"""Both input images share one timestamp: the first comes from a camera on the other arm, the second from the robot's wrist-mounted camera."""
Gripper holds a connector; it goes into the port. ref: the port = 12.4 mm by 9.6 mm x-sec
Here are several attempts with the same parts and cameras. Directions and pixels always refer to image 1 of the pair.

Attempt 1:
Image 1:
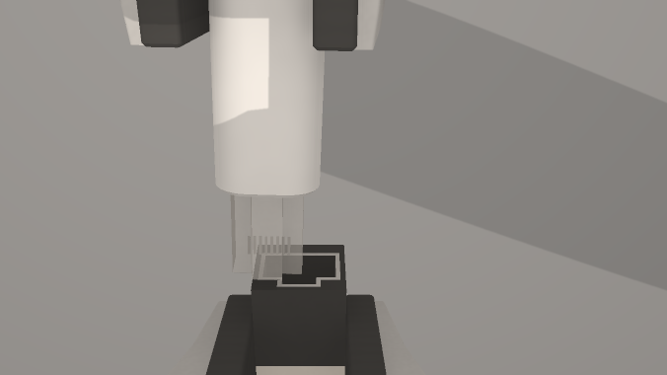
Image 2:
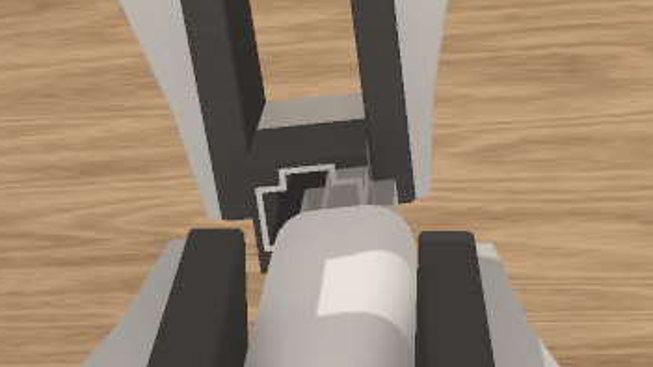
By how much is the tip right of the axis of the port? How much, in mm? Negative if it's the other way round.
-5.5
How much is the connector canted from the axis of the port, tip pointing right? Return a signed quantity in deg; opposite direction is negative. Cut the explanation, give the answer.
-2
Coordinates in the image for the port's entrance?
x=299, y=266
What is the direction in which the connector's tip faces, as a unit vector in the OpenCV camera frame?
[-0.04, 0.88, 0.48]

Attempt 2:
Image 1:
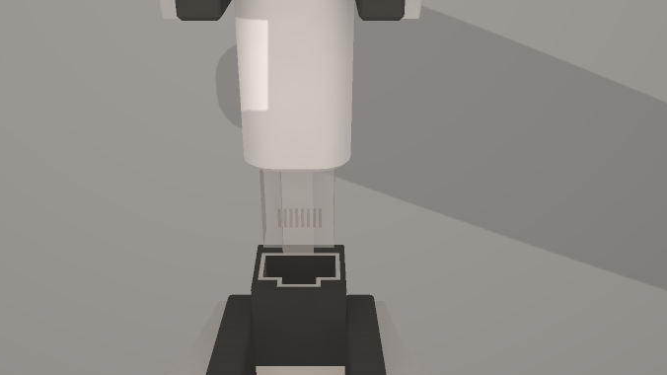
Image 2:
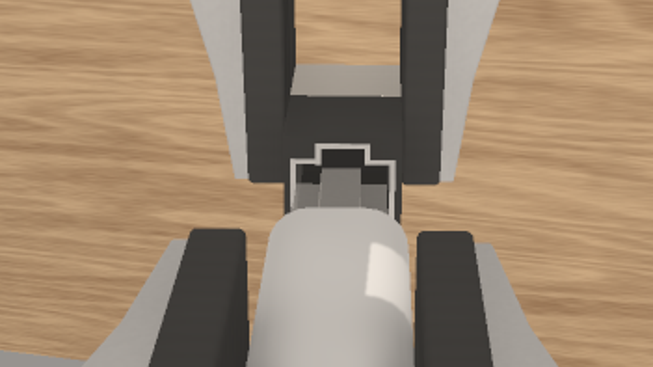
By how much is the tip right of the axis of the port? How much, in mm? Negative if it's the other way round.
0.0
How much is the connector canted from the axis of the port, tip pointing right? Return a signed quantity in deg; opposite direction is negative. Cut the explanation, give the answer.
0
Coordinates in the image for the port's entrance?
x=299, y=266
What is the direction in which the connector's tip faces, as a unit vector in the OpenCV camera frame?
[0.00, 0.84, 0.54]

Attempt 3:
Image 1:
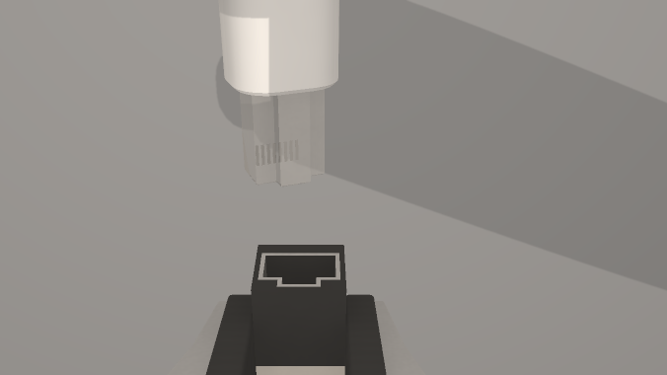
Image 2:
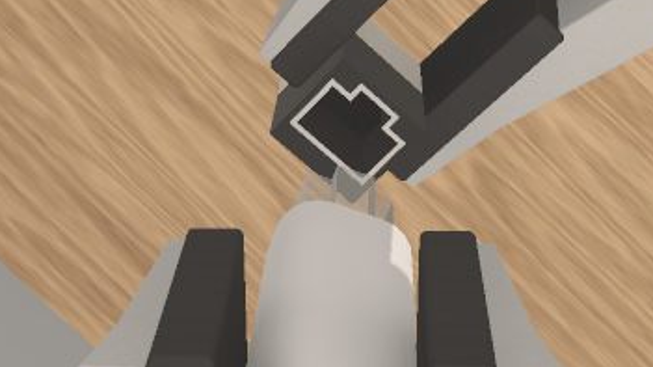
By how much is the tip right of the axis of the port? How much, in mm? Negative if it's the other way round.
-2.2
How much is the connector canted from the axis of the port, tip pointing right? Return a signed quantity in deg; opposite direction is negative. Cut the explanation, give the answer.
0
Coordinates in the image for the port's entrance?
x=299, y=266
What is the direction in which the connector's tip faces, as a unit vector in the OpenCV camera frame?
[0.00, 0.84, 0.54]

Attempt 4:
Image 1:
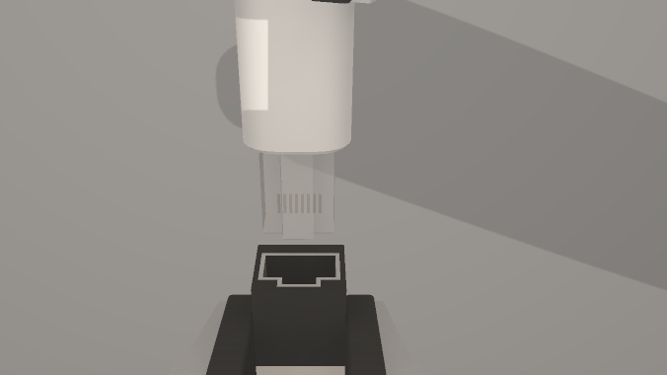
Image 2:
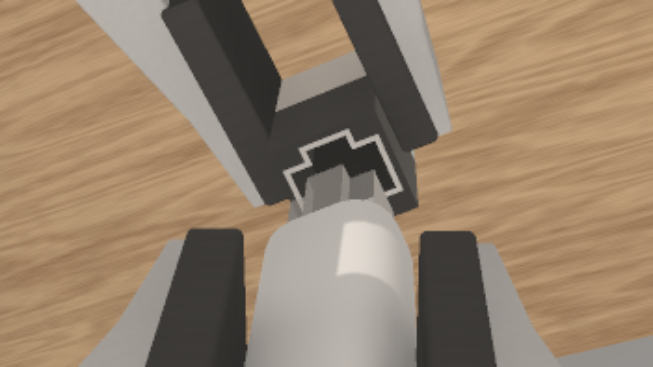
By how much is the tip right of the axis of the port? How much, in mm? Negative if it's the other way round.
0.0
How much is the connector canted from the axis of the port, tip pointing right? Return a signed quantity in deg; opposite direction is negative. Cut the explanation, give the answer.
0
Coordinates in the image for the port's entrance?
x=299, y=266
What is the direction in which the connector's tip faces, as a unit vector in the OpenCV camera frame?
[0.00, 0.84, 0.54]
